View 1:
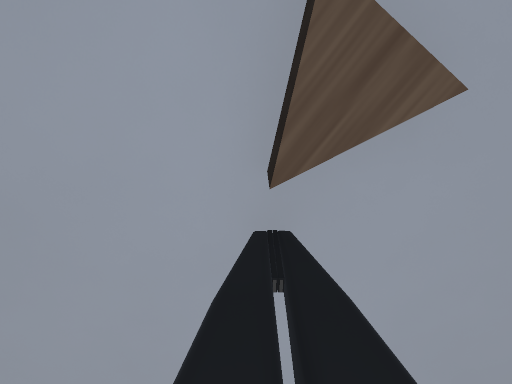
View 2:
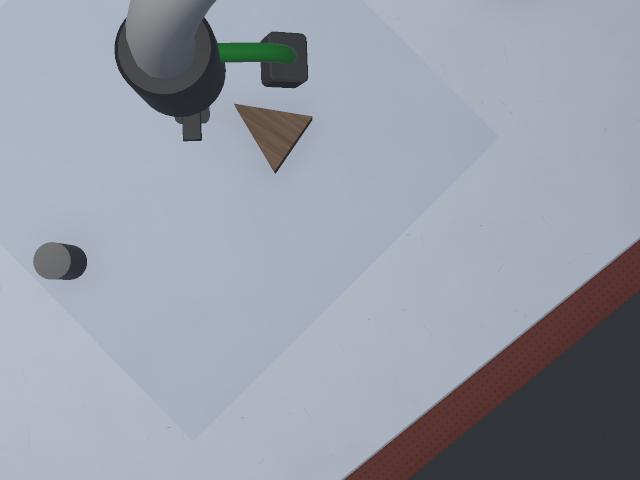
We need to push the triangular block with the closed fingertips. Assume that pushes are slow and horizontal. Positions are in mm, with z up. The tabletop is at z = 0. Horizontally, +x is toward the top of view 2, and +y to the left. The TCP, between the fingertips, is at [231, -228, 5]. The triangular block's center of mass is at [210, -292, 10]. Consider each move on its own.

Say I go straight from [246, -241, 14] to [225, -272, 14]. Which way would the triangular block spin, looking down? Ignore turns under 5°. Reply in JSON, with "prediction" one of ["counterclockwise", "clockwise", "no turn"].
{"prediction": "no turn"}

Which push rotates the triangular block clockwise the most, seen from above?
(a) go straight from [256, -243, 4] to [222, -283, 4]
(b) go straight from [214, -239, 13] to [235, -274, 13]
(b)

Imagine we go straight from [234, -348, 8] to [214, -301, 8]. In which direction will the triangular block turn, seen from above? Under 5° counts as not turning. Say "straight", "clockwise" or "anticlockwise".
straight

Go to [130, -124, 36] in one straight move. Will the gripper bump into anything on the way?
No.

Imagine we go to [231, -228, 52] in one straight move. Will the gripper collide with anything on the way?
No.
